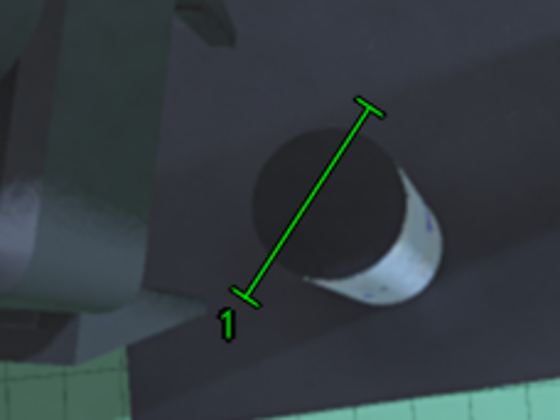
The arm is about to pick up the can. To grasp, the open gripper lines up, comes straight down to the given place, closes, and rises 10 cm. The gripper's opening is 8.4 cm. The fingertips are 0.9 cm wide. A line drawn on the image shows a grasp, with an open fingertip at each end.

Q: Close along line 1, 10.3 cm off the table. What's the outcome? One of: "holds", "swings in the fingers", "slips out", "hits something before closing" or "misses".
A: holds
